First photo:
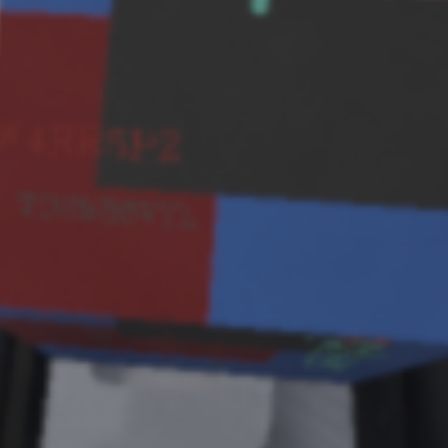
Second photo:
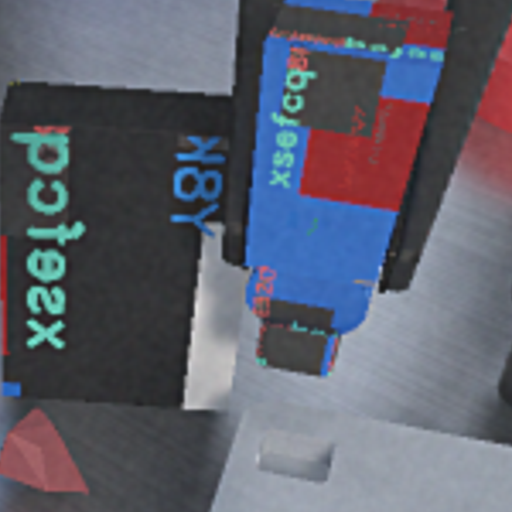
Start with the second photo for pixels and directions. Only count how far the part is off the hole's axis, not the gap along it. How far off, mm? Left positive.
3.8 mm
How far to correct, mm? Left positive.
-3.8 mm
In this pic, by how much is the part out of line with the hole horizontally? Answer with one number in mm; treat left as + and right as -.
+3.8 mm
